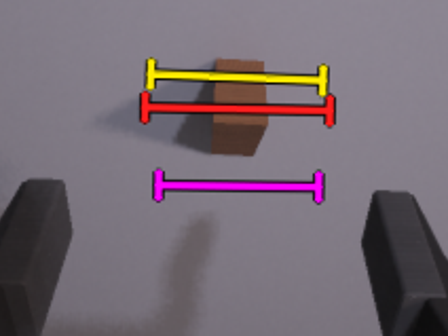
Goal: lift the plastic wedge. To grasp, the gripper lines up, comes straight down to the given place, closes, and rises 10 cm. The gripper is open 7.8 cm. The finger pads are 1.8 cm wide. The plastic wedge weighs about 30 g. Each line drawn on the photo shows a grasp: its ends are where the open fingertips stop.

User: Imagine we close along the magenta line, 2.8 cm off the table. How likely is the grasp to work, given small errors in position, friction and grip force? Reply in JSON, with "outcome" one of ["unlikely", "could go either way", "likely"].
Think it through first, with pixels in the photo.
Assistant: Open fingertips: [158, 185] and [318, 187]
Way in: clear.
Between the pads: nothing. They close 1.6 cm short of it.
Answer: {"outcome": "unlikely"}
